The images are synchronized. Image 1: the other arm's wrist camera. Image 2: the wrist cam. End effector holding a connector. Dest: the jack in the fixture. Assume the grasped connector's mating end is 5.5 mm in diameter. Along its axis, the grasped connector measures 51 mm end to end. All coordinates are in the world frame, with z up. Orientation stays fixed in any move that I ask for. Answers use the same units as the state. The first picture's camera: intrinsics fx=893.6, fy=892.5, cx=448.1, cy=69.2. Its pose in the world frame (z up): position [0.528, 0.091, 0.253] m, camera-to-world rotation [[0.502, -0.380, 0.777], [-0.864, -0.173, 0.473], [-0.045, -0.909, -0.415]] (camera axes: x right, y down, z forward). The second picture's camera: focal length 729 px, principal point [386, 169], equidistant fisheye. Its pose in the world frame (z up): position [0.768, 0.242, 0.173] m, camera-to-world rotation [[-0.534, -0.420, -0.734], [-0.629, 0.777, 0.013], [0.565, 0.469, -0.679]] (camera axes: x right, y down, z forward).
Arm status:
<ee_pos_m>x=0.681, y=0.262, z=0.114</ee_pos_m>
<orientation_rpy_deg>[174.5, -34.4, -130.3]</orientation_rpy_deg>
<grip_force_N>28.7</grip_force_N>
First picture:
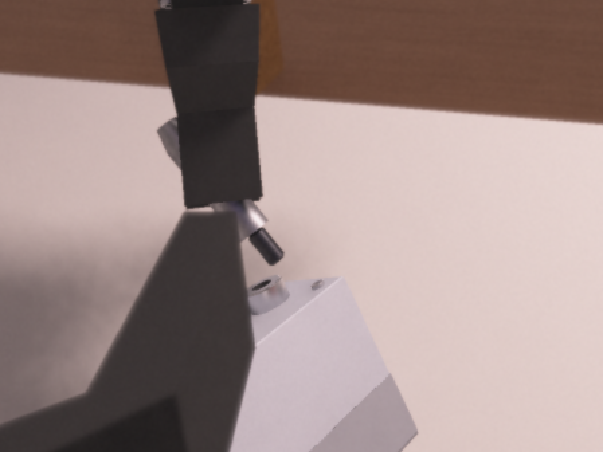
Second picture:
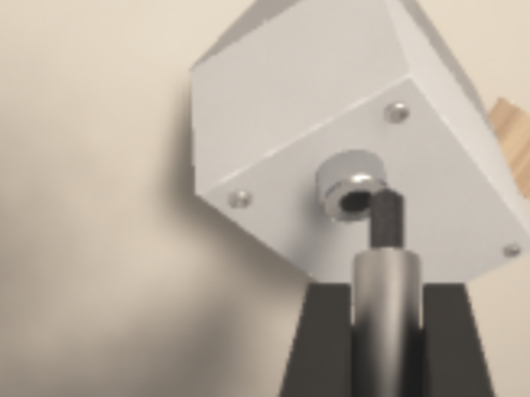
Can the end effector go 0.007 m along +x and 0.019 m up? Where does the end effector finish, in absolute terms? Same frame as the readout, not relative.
x=0.688, y=0.262, z=0.133
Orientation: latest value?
[174.5, -34.4, -130.3]
